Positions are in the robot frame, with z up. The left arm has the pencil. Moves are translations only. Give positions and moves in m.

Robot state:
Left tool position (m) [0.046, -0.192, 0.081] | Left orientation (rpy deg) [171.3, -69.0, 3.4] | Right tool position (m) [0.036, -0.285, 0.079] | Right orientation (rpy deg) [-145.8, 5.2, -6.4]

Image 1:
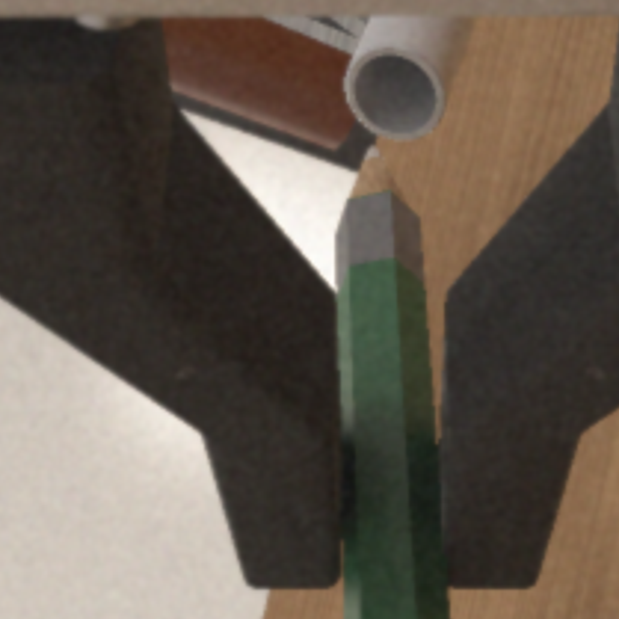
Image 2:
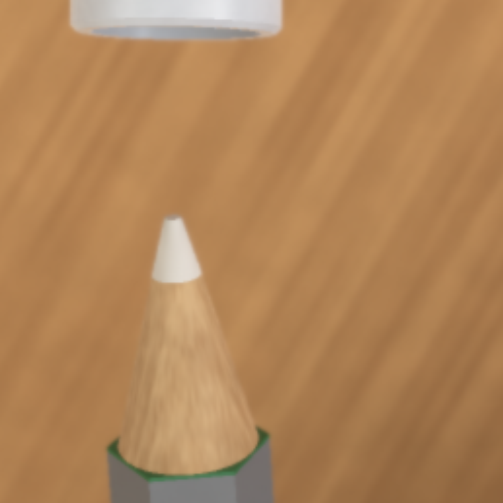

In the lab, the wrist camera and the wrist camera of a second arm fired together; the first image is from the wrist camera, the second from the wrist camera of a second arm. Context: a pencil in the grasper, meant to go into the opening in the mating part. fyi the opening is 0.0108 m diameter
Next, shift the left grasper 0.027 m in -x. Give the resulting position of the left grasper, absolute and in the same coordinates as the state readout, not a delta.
[0.019, -0.192, 0.081]
